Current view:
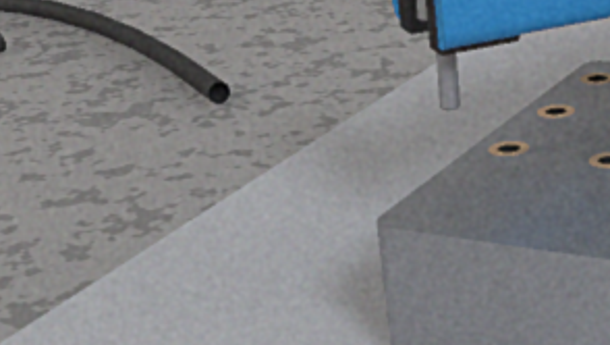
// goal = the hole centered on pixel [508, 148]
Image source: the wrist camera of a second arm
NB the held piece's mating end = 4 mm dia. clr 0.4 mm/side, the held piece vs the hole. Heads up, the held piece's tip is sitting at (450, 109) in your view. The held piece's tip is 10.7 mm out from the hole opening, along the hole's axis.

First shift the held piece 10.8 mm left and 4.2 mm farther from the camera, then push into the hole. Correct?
Not yet. That move goes the wrong way. Tilt the held piece's top 8.7 degrees closer to the camera, pivoting on its tip. Move the held piece 10.8 mm right and 4.2 mm farther from the camera. Then guide it straight in.

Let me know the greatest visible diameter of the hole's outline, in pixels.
24 px

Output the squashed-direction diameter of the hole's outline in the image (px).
8 px

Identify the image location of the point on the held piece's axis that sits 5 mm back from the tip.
(448, 83)

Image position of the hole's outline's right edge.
(520, 147)

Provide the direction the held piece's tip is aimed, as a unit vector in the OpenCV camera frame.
[0.05, 0.97, 0.24]

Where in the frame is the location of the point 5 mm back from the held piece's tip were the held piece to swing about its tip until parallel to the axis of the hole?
(448, 84)

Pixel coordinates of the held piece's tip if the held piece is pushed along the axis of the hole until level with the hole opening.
(455, 160)
